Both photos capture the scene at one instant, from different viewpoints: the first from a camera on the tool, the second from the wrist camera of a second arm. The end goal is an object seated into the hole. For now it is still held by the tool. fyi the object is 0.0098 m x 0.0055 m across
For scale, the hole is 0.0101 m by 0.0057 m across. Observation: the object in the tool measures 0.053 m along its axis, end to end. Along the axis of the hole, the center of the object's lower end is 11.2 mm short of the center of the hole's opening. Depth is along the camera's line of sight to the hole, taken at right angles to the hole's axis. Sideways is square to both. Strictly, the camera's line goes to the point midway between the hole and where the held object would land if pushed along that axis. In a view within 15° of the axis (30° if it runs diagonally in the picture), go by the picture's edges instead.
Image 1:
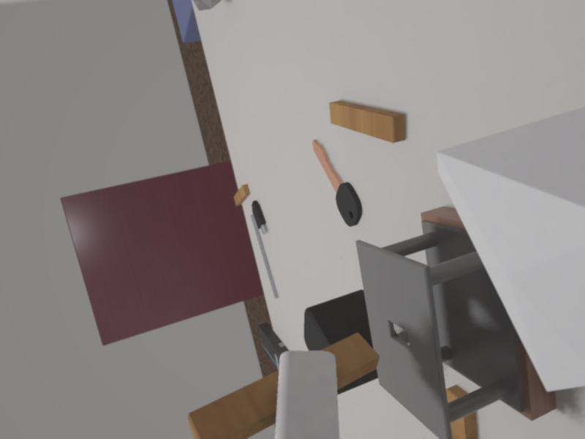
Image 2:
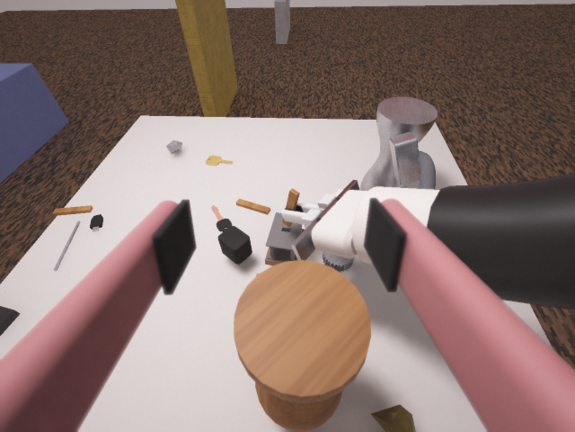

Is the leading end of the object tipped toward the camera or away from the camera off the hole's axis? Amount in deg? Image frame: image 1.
Away, 9 deg
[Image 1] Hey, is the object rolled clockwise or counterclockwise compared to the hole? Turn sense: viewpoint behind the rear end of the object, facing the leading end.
Clockwise
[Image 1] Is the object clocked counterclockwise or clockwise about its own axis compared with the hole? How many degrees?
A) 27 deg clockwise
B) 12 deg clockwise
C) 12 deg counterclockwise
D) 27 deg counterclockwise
A
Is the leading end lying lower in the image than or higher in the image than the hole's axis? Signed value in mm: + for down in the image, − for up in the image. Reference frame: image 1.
1
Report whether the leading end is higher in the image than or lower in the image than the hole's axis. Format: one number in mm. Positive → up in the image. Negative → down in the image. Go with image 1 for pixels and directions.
-1
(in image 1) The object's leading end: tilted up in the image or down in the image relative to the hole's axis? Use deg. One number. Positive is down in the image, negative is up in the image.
-5
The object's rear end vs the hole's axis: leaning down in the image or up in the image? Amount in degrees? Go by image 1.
Down, 5 deg
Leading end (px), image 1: [368, 349]
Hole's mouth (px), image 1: [398, 335]
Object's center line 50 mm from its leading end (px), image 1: [206, 431]
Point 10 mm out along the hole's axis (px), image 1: [369, 346]
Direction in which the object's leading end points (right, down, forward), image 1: [0.85, -0.26, 0.47]
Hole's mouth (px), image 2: [286, 229]
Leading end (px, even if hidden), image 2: [286, 223]
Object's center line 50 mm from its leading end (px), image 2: [294, 193]
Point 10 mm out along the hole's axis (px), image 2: [285, 224]
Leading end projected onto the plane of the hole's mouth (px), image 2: [287, 229]
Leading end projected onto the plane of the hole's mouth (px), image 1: [400, 337]
